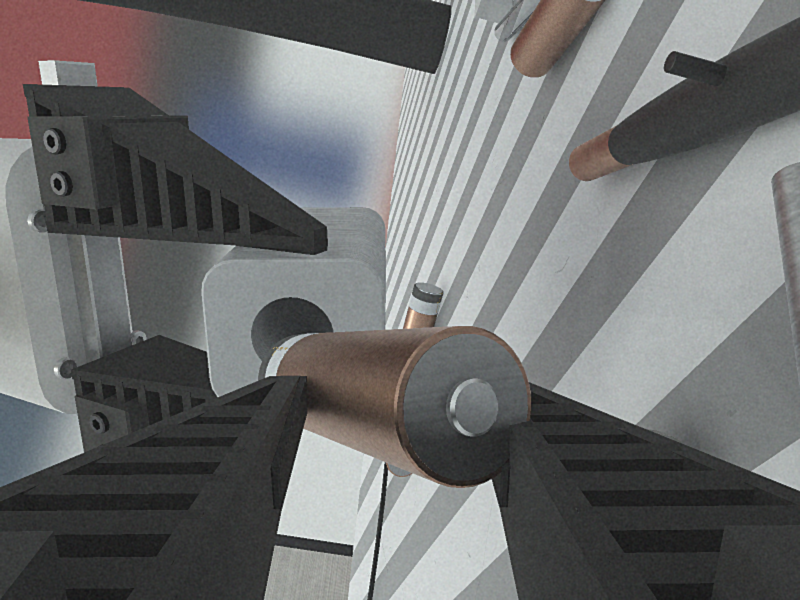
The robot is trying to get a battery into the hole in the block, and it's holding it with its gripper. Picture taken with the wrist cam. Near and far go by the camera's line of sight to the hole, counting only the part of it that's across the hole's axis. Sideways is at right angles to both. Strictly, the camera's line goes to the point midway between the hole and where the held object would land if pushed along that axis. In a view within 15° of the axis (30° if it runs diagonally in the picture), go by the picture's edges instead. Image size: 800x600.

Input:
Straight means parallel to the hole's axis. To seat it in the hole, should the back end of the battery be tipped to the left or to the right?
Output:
left
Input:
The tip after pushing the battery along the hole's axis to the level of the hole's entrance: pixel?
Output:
(312, 345)
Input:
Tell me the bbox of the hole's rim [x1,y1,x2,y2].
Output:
[251, 297, 333, 374]
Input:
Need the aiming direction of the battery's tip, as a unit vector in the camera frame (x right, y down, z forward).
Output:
[-0.43, 0.06, 0.90]
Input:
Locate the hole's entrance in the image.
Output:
(292, 336)
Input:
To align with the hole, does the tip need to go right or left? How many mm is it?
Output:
Left, 3.9 mm
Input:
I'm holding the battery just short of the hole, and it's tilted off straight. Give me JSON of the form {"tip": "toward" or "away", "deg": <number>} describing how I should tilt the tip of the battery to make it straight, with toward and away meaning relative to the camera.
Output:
{"tip": "toward", "deg": 28.3}
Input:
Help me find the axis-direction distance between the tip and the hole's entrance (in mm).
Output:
14.4 mm
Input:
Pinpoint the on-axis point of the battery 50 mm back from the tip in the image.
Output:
(468, 406)
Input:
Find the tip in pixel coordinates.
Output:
(301, 378)
